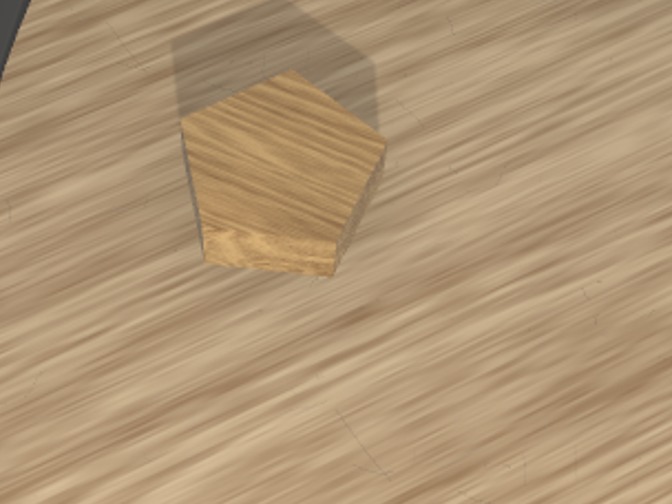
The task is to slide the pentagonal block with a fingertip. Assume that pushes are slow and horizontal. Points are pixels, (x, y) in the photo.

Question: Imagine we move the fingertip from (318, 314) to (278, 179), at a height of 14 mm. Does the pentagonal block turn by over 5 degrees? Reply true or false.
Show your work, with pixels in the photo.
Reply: In the photo, it goes mostly up.
The center of mass is at (279, 177).
The push's line passes through the center of mass.
Pushing up, through the center of mass, slides it with almost no turn.
Answer: false
